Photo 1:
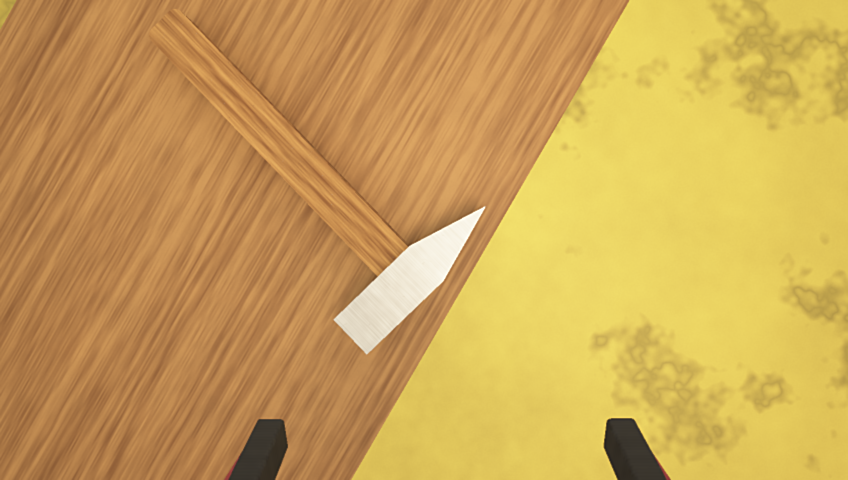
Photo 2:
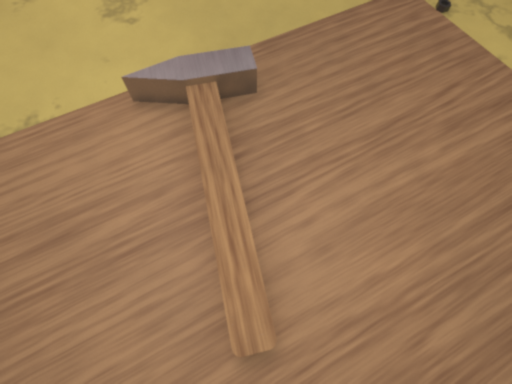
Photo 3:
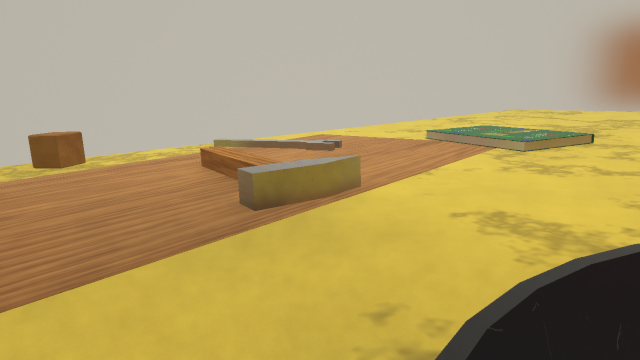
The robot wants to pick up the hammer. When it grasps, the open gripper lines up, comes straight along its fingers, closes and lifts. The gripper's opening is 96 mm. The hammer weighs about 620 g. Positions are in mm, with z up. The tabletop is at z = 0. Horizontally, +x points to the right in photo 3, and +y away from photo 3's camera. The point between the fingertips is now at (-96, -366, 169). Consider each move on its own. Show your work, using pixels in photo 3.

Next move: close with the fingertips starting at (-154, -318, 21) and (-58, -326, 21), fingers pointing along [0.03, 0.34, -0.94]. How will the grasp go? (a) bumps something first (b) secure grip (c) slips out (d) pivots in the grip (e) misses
Open fingertips: (247, 171) and (361, 169)
Their height above the table: 21 mm
Way in: clear.
The fingers overlap it by 9 mm from their tips.
They meet a corner or a slope.
That's too steep for friction to hold.
Answer: c

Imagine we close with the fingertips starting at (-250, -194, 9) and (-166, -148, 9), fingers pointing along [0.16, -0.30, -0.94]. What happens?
Open fingertips: (180, 164) and (260, 156)
Their height above the table: 9 mm
Way in: clear.
The fingers overlap it by 15 mm from their tips.
Width at the pads: 26 mm
Once gripped, the pads press on it head-on.
Weight: about 620 g
Center of mass: (289, 179)
That's more twist than the pads can resist.
Answer: It swings in the fingers, since they grip too far from its center of mass.
